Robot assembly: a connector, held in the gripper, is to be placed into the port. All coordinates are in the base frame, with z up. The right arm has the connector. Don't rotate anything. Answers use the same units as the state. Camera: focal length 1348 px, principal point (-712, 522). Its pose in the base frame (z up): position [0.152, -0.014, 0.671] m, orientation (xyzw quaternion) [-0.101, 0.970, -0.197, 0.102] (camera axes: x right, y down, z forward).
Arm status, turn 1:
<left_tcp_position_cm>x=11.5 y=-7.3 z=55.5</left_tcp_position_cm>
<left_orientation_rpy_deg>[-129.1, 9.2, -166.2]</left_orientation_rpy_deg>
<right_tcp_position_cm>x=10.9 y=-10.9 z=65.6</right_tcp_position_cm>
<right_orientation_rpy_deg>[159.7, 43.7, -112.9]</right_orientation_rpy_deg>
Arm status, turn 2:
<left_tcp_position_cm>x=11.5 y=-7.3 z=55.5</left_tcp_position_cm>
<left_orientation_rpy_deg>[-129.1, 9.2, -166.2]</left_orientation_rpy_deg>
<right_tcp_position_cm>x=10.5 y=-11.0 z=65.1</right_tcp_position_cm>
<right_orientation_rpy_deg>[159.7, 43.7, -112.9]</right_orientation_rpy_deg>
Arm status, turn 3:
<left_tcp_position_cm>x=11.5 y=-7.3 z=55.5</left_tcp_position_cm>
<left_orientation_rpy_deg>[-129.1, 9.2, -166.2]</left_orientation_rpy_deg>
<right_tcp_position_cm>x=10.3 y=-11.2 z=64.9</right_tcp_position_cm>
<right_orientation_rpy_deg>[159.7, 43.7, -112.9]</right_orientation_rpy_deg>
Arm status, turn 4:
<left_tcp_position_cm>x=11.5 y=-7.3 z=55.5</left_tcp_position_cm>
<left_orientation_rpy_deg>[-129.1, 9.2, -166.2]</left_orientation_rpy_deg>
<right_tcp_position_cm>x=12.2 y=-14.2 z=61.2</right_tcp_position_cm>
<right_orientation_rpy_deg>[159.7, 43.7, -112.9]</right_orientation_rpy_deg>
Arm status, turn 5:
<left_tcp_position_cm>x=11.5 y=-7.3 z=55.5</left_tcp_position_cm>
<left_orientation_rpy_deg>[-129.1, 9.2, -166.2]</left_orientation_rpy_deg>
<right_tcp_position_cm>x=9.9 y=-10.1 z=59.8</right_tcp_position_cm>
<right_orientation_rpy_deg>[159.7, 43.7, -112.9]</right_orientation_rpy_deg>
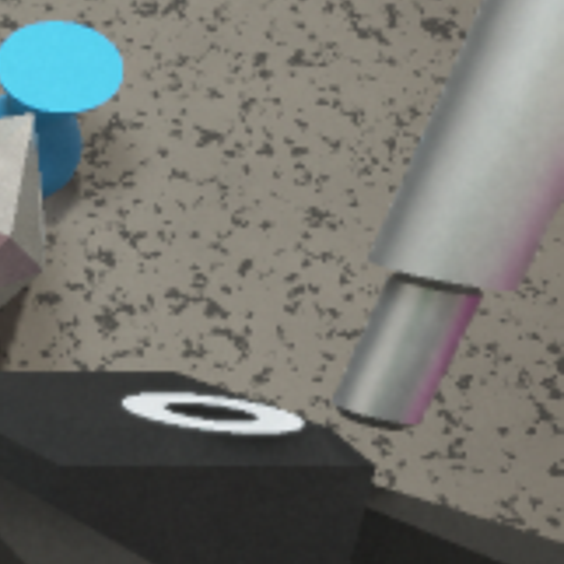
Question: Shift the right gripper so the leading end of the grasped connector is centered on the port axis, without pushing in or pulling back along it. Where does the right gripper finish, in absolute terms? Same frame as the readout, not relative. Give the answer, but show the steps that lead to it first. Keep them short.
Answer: Now at x=9.9 y=-10.1 z=59.8
Move by x=0.9 y=-0.2 z=-0.3
x: 9.9 + 0.9 = 10.8
y: -10.1 - 0.2 = -10.3
z: 59.8 - 0.3 = 59.5
=> x=10.8 y=-10.3 z=59.5
